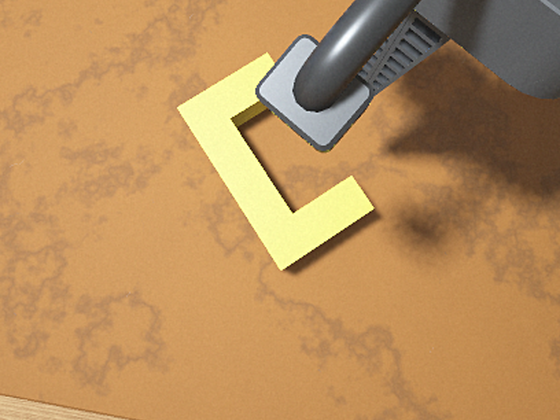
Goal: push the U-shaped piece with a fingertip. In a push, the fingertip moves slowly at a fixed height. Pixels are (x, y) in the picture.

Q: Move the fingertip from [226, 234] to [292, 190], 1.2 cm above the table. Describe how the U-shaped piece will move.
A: It slides, and turns counterclockwise by about 35° (seen from above).
